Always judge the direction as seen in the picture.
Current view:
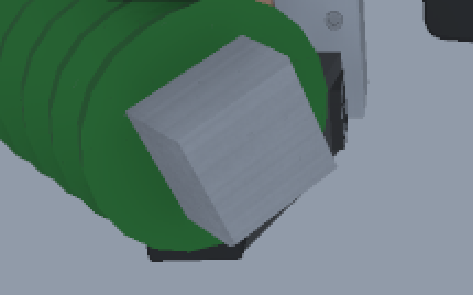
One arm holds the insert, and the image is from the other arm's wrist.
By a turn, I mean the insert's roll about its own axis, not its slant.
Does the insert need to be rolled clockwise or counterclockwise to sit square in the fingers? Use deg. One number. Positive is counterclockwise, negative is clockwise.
-19
